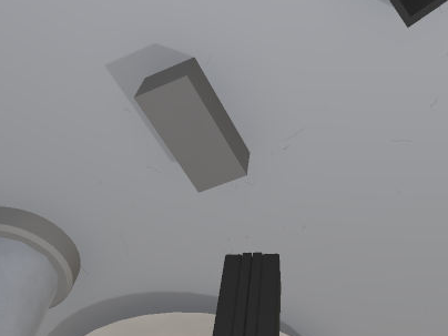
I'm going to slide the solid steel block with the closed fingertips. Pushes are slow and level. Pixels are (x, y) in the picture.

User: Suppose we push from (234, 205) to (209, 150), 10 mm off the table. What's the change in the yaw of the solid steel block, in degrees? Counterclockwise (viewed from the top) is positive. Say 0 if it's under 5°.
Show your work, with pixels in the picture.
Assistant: In the picture, it goes mostly up.
The center of mass is at (196, 127).
The push's line passes through the center of mass.
Pushing up, through the center of mass, slides it with almost no turn.
Answer: 0
